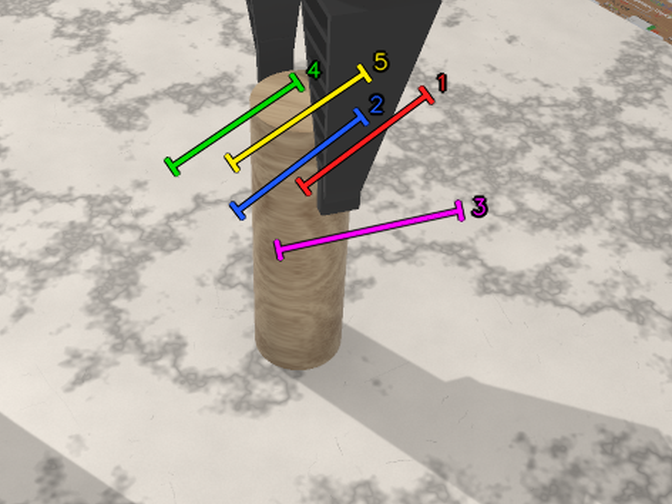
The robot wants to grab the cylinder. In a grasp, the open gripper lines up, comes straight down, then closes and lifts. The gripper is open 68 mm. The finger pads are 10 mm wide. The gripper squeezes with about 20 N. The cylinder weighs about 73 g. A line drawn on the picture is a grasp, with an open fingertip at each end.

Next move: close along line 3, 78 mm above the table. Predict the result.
A finger catches its edge, and pushes it aside.
